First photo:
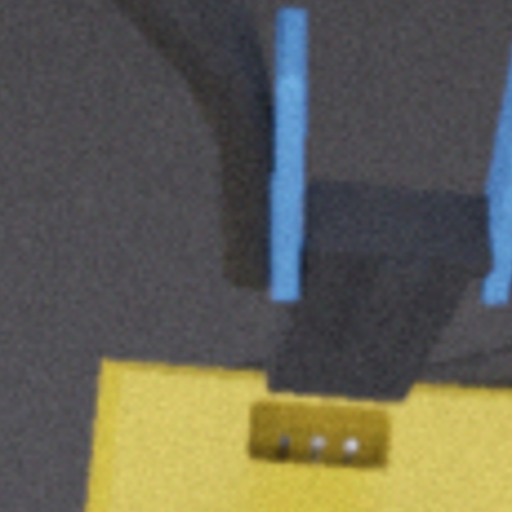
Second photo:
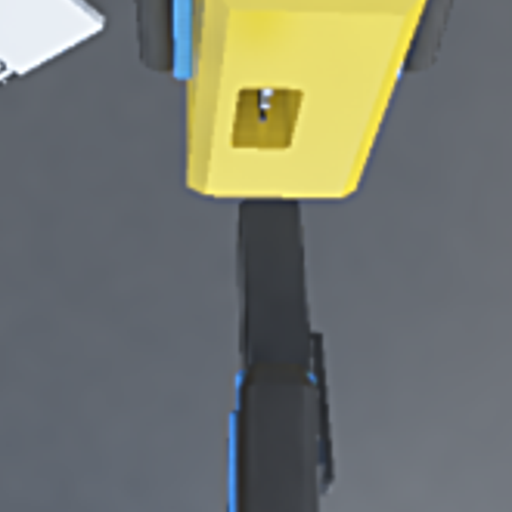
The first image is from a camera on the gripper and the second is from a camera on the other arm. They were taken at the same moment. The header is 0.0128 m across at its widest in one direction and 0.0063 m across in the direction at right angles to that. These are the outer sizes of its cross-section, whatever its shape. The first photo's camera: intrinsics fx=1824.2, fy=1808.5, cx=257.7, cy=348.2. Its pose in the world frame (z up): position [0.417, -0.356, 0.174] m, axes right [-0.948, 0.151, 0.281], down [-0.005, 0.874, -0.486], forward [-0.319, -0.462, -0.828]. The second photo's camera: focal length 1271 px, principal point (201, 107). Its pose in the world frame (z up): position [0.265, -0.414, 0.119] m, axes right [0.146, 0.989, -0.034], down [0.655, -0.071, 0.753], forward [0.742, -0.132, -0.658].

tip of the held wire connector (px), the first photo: (335, 371)
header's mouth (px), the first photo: (319, 434)
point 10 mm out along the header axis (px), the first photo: (331, 383)
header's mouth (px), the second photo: (265, 119)
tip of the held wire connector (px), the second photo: (266, 229)
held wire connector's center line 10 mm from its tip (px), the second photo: (272, 326)
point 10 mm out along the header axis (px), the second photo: (268, 211)
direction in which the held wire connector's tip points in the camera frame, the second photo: [-0.03, -0.83, 0.56]
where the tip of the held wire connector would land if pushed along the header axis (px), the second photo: (263, 119)
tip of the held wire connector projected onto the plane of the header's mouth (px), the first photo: (321, 432)

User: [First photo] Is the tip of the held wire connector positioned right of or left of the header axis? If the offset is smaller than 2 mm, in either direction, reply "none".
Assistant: none

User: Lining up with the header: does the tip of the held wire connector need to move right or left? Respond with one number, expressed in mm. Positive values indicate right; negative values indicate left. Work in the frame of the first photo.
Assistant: -0.1

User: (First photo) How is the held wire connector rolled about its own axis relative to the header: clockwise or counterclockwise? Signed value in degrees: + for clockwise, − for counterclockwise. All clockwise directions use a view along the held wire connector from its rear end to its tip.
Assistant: -2

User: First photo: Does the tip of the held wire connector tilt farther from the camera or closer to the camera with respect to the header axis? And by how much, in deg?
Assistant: 0°
